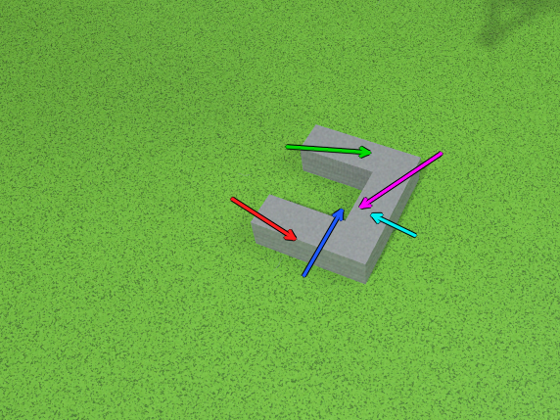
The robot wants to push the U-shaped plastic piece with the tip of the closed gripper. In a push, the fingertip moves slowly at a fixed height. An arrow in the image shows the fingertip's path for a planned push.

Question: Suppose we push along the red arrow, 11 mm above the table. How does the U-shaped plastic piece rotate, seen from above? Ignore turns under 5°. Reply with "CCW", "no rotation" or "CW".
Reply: CCW
